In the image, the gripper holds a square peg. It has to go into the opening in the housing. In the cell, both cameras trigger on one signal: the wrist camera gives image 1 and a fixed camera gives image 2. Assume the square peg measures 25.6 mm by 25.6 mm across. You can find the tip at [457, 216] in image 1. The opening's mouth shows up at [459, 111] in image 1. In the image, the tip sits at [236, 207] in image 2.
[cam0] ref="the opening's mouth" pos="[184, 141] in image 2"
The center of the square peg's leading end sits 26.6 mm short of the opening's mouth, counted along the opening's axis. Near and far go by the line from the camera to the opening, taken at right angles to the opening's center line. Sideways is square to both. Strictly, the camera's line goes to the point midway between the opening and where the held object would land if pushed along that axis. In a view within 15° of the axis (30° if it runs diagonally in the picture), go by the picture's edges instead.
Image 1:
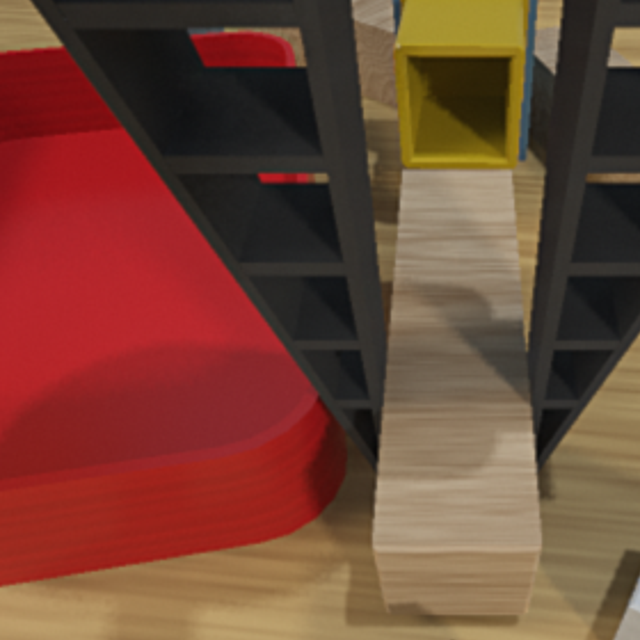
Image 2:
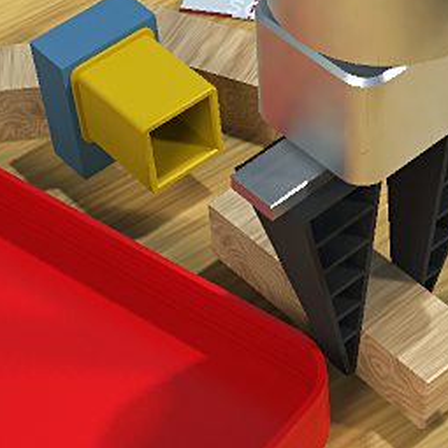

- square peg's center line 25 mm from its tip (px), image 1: [457, 282]
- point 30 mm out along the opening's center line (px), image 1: [453, 173]
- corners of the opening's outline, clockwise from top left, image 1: [406, 57], [511, 58], [506, 160], [412, 159]
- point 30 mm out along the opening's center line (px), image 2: [239, 187]
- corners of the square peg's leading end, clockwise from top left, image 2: [208, 202], [262, 165], [264, 212], [212, 249]
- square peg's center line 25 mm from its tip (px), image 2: [286, 248]
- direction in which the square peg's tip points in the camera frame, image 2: [-0.62, -0.55, 0.56]
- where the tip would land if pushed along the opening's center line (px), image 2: [189, 167]
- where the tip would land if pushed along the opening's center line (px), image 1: [461, 160]

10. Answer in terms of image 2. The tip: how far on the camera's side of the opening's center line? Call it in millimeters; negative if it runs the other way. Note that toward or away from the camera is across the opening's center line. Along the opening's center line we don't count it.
-11.9

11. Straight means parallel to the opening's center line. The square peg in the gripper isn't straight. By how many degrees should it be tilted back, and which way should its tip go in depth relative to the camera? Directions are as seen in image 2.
3°, tip away from the camera

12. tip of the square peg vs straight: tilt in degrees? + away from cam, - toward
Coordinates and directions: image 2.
-3°

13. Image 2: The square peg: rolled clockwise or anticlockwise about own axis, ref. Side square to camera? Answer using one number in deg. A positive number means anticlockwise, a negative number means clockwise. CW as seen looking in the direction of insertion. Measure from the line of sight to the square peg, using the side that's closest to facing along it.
-29
